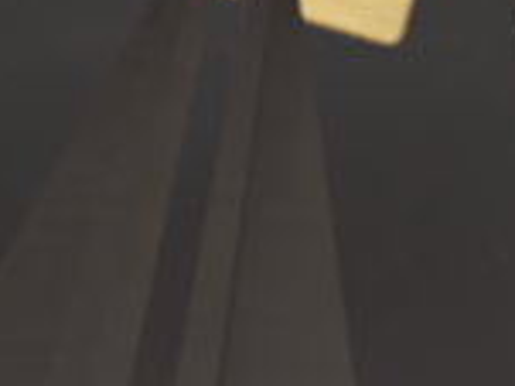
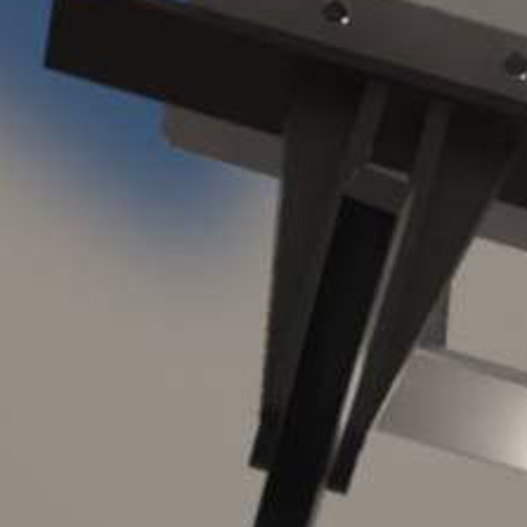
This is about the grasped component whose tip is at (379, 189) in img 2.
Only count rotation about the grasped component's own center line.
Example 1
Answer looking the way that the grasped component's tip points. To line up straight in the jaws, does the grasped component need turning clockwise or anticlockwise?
clockwise
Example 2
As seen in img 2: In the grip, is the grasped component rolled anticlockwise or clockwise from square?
clockwise
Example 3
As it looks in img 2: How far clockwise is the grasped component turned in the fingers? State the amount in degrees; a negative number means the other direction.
9
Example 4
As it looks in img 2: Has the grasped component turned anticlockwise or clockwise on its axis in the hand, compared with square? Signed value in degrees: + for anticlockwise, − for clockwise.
-9
